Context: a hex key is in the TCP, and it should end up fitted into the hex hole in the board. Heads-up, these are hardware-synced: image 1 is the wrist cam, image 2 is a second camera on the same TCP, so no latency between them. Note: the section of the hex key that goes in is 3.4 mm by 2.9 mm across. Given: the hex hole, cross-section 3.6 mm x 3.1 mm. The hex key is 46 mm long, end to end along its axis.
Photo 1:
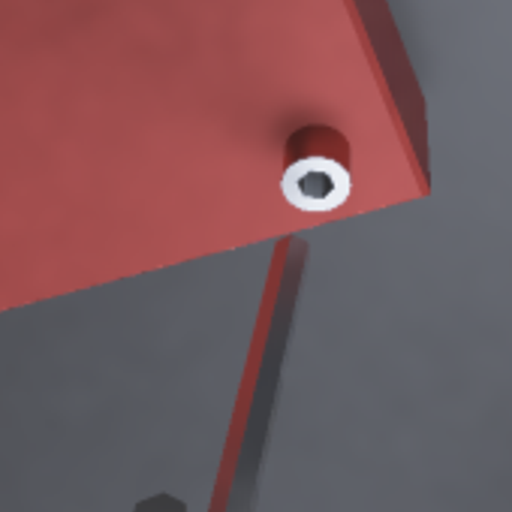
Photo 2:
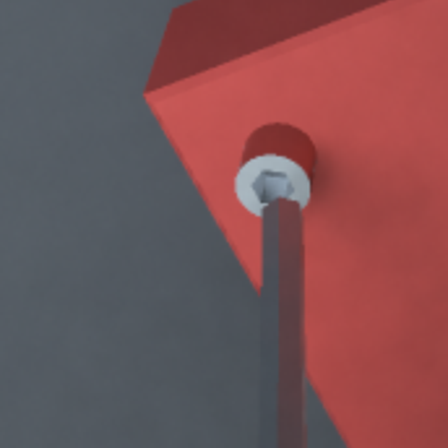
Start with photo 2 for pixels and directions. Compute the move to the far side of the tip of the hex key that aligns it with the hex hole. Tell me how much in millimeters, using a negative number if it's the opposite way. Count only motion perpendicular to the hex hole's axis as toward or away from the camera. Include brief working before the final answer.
Photo 2: tip at (283, 212), hex hole at (272, 187)
Photo 1: tip at (293, 247), hex hole at (316, 184)
Let g be the gap along the axis, d the offset away from photo 2's camera, and s the offset to the right in photo 2
s ≈ 1.2 mm
In photo 2 it looks 1.7 mm out along the axis: 0.55 g + 0.84 d - 0.01 s = 1.7
In photo 1 it looks 5.6 mm out along the axis: 0.63 g - 0.75 d - 0.2 s = 5.6
Solving: g = 6.6 mm, d = -2.3 mm
Answer: 2.3

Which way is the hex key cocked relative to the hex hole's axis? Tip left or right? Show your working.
Tip at (283, 212)
20 mm back along its center line: (283, 378)
If it were straight, that would be at (250, 371)
The difference has a component of 33.5 px right
At about 14.45 px/mm, that's 33.5 / 14.45 = 2.3 mm
Its rear end leans asin(2.3 / 20) = 7° that way, so its tip points left
Answer: Left

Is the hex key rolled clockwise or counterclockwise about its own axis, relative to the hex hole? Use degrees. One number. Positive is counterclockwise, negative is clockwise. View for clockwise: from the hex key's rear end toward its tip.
-15

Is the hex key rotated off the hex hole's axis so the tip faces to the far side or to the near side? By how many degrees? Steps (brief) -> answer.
Tip at (283, 212)
20 mm back along its center line: (283, 378)
If it were straight, that would be at (250, 371)
The difference has a component of 1.8 px to the far side
At about 11.22 px/mm, that's 1.8 / 11.22 = 0.2 mm
Its rear end leans asin(0.2 / 20) = 1° that way, so its tip points to the near side
Answer: 1° to the near side

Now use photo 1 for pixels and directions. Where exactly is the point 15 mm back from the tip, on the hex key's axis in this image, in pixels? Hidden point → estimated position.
(266, 366)

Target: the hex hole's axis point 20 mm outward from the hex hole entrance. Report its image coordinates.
(309, 341)

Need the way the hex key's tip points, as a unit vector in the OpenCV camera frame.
[0.02, -0.51, 0.86]

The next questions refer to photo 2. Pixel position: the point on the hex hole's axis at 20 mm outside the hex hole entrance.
(240, 336)

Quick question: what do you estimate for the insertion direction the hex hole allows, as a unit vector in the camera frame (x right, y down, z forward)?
[0.11, -0.62, 0.78]

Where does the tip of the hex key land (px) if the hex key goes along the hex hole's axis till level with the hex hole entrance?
(292, 167)

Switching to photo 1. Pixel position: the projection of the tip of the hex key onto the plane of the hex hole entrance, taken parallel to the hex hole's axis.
(296, 200)
